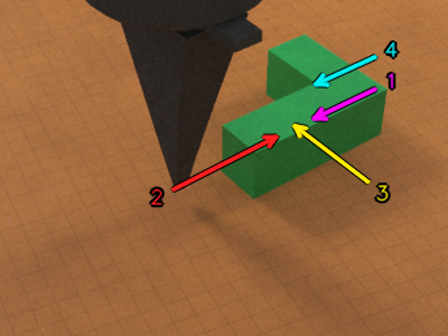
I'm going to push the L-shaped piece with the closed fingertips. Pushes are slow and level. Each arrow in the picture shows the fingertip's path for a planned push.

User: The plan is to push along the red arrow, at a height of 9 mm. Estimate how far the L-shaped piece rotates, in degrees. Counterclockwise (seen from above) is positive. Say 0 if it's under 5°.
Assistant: 0
